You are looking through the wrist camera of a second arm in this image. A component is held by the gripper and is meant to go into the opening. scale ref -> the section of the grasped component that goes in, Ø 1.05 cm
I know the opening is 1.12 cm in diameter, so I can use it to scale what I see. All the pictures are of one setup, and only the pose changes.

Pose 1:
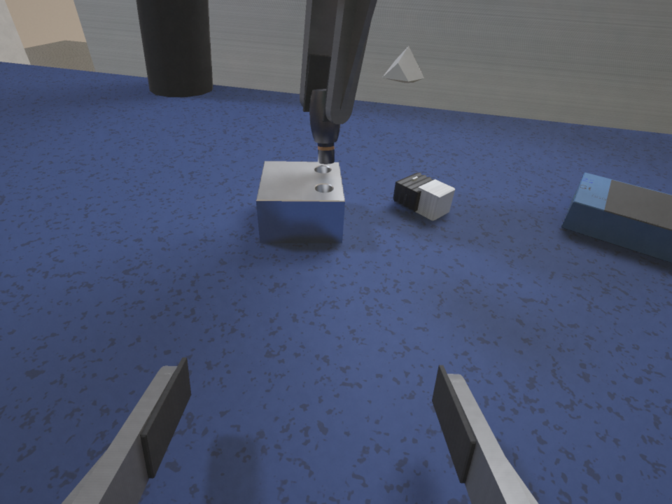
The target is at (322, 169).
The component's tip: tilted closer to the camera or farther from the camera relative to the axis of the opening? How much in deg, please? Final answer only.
10.5 deg closer
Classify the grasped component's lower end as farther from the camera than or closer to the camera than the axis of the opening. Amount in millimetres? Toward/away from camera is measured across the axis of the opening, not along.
3.3 mm closer
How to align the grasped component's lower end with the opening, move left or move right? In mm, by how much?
2.3 mm left
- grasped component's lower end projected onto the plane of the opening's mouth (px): (326, 171)
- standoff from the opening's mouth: 6.4 mm

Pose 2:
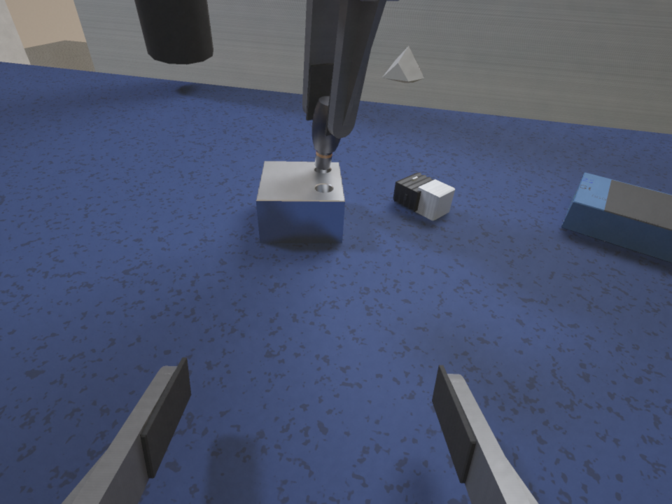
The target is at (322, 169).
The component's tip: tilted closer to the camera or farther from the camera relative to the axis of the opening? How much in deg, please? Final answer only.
6.8 deg farther
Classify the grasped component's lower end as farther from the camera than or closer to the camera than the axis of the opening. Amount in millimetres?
0.2 mm farther
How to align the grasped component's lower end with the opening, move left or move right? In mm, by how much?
0.1 mm right
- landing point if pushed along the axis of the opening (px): (322, 169)
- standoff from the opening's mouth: 2.4 mm

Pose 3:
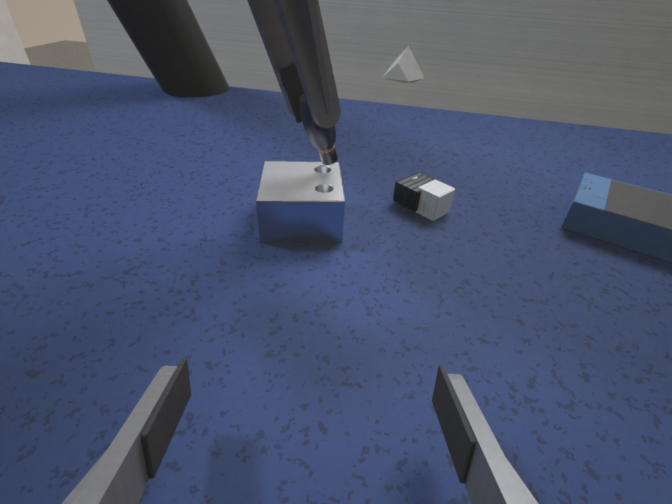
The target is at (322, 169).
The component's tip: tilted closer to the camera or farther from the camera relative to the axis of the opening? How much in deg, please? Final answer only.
5.6 deg farther
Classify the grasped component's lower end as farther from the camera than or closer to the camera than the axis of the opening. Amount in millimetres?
2.1 mm closer
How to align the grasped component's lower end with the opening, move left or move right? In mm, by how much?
4.6 mm left
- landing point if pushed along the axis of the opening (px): (329, 170)
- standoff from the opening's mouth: 7.0 mm

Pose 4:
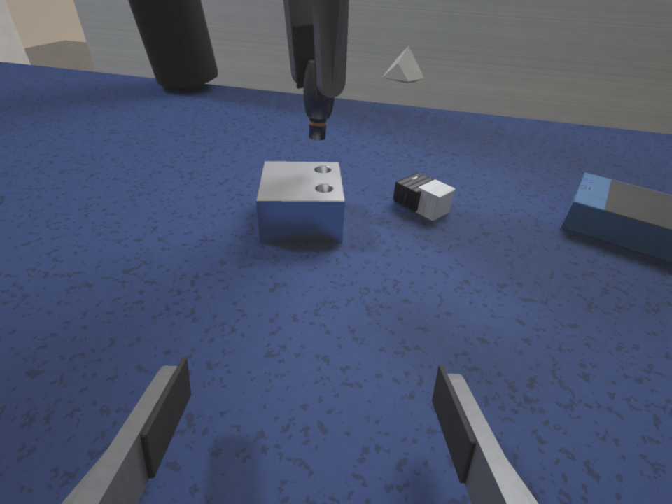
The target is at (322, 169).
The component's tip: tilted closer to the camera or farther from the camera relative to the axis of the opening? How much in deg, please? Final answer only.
3.7 deg closer
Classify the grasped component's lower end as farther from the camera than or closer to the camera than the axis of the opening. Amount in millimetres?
0.2 mm farther
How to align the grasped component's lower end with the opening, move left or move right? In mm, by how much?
4.0 mm right
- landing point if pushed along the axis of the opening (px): (316, 168)
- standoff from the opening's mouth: 20.9 mm

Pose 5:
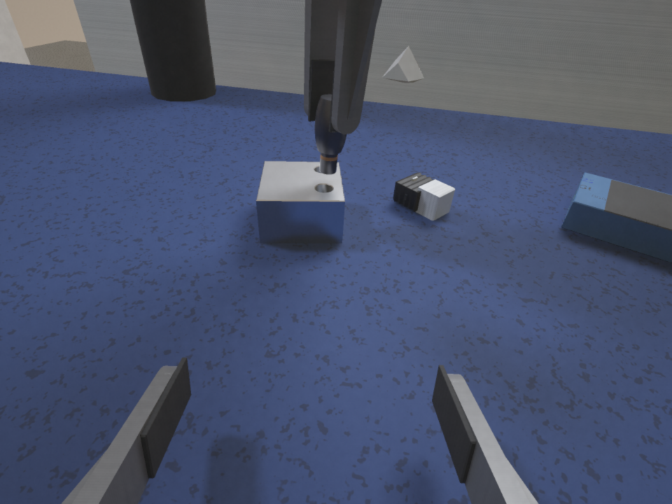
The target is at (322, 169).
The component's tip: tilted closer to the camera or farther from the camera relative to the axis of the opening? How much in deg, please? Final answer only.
1.7 deg closer
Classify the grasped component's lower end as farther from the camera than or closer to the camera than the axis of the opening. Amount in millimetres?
17.9 mm closer
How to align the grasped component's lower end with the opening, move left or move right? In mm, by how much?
3.3 mm left
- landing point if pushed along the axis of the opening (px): (327, 181)
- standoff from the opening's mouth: 7.2 mm

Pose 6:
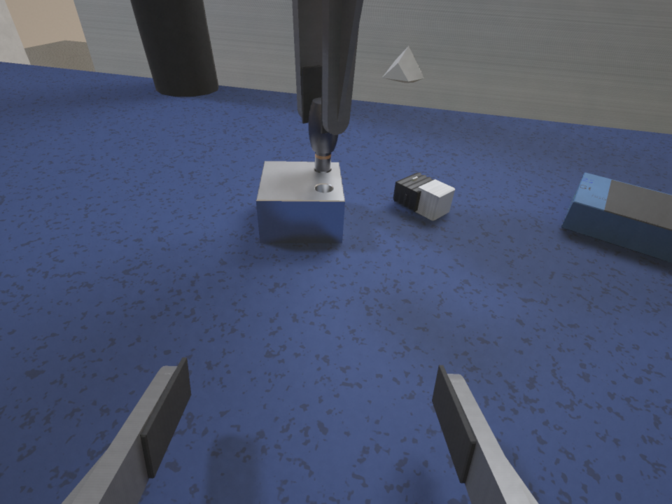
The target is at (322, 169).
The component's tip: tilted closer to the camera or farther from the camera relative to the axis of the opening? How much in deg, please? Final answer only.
0.0 deg
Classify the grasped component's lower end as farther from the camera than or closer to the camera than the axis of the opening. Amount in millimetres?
0.0 mm
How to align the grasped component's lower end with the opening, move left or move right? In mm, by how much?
0.0 mm
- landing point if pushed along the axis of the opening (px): (322, 169)
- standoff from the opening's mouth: 0.5 mm

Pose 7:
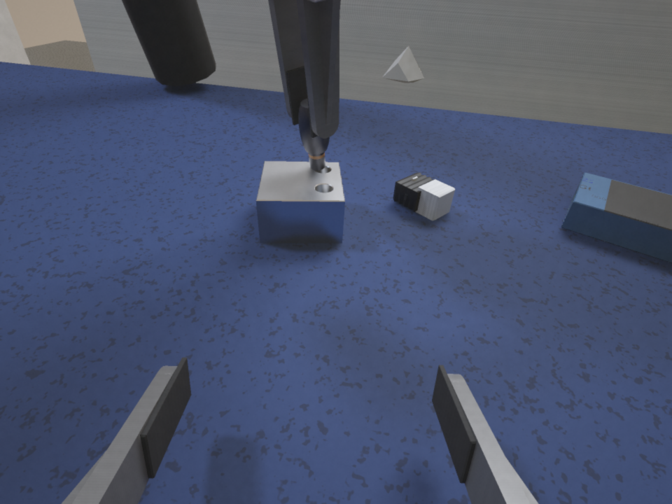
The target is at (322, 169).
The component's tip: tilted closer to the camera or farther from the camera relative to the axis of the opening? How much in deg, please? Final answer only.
8.3 deg farther
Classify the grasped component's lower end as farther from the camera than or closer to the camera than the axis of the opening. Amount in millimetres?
2.0 mm farther
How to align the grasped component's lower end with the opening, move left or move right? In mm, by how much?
3.3 mm right
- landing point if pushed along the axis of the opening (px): (317, 167)
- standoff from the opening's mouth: 1.0 mm
